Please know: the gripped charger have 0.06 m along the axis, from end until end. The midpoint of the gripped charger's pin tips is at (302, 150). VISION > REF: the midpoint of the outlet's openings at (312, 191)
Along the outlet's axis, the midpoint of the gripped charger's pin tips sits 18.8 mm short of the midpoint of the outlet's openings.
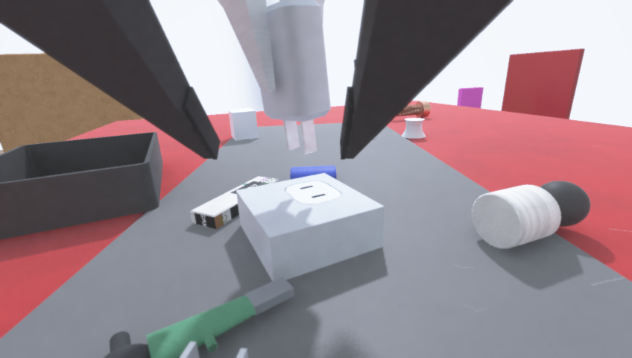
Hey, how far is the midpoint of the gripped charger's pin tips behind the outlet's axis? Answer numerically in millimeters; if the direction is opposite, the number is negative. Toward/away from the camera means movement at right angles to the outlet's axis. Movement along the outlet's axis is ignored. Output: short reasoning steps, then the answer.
Lower end at (302, 150), outlet at (312, 191)
Gap along the axis ≈ 18.8 mm
Pushed straight in, it lands at (304, 188)
Its miss has a component of 3.2 px away from the viewer
Scale that way ≈ 0.76 px/mm
Offset = 3.2 / 0.76 = 4.2 mm
Final answer: +4.2
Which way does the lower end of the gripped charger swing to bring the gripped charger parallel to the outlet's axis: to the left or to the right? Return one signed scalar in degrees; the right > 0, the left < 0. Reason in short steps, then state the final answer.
Lower end at (302, 150)
50 mm back along its center line: (285, 33)
If it were straight, that would be at (295, 33)
The difference has a component of 9.5 px to the left
At about 2.43 px/mm, that's 9.5 / 2.43 = 3.9 mm
Its back end leans asin(3.9 / 50) = 4° that way, so its lower end points to the right
Final answer: -4
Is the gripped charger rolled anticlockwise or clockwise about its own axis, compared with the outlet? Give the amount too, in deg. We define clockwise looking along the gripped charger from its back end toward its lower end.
Anticlockwise, 15°
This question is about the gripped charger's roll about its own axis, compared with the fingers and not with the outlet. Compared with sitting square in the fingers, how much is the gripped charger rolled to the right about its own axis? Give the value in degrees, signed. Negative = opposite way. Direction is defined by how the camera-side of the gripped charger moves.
-2
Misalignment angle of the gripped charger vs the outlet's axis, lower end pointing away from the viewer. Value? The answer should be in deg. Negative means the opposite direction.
+2
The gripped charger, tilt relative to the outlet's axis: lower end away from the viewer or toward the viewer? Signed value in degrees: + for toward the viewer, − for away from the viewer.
-2
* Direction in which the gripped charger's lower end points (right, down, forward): [0.12, 0.93, 0.34]
